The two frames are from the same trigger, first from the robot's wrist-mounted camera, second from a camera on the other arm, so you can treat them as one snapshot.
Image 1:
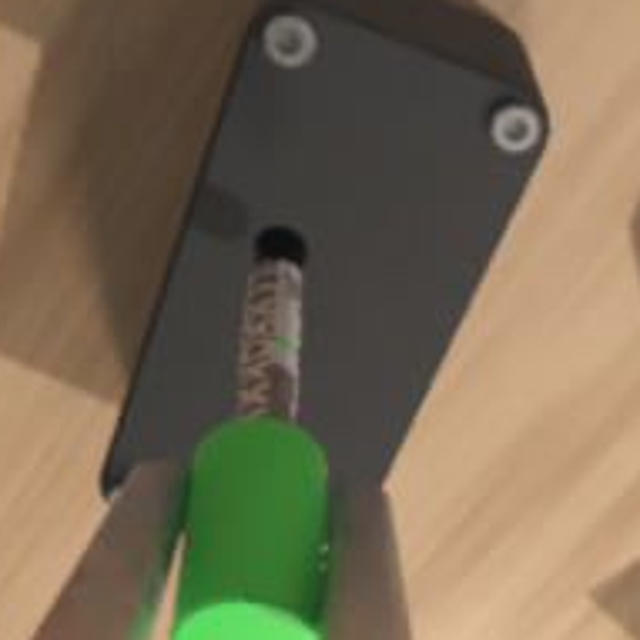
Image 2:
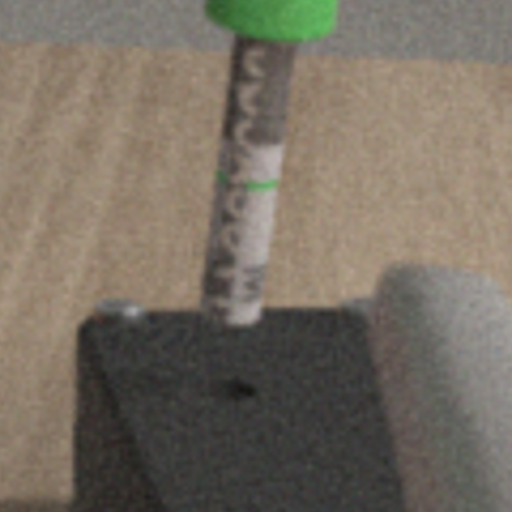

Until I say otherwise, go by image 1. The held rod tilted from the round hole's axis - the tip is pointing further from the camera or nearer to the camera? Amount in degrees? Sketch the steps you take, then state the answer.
If it were straight, the held rod would be seen about 28° from end-on
It's seen about 36° from end-on
Its back end leans 36 - 28 = 8° further from the camera, so its tip points nearer to the camera
Answer: 8 degrees nearer

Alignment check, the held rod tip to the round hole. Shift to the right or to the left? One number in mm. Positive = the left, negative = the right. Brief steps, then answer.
Tip at (275, 281), round hole at (279, 251)
Gap along the axis ≈ 9.1 mm
Pushed straight in, it lands at (280, 251)
Its miss has a component of 0.9 px to the right
Scale that way ≈ 7.33 px/mm
Offset = 0.9 / 7.33 = 0.1 mm
Answer: 0.1

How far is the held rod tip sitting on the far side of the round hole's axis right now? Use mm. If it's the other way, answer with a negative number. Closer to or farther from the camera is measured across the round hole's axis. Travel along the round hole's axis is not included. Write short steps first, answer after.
Image 1: tip at (275, 281), round hole at (279, 251)
Image 2: tip at (228, 312), round hole at (224, 389)
Let g be the gap along the axis, d the offset away from image 1's camera, and s the offset to the right in image 1
s ≈ 0.1 mm
In image 1 it looks 3.9 mm out along the axis: 0.44 g + 0.9 d = 3.9
In image 2 it looks 8.7 mm out along the axis: 0.95 g - 0.28 d + 0.11 s = 8.7
Solving: g = 9.1 mm, d = -0.1 mm
Answer: -0.1

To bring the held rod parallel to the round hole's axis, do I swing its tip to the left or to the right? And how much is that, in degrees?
2 degrees right

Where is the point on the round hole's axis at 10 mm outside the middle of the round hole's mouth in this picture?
(274, 284)

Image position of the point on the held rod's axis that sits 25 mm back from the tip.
(265, 406)

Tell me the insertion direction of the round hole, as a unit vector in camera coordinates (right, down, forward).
[-0.04, -0.54, 0.84]

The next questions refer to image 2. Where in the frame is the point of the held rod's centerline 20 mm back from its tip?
(251, 145)

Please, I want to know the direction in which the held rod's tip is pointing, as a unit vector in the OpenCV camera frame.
[-0.11, 0.95, 0.28]

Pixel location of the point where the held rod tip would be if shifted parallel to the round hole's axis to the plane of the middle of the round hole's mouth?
(225, 389)
